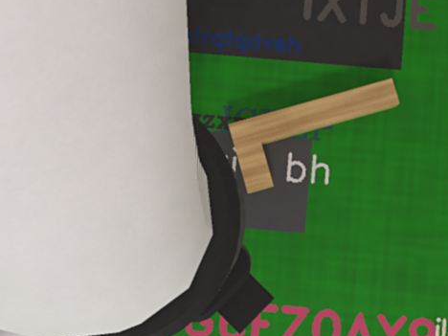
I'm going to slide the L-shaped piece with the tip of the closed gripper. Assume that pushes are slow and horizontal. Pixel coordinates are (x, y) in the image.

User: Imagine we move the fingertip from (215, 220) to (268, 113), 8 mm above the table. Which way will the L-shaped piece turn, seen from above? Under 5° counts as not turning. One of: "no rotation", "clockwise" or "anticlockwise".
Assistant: clockwise

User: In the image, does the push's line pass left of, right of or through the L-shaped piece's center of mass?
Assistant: Left of it

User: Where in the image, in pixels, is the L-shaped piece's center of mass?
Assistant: (301, 126)
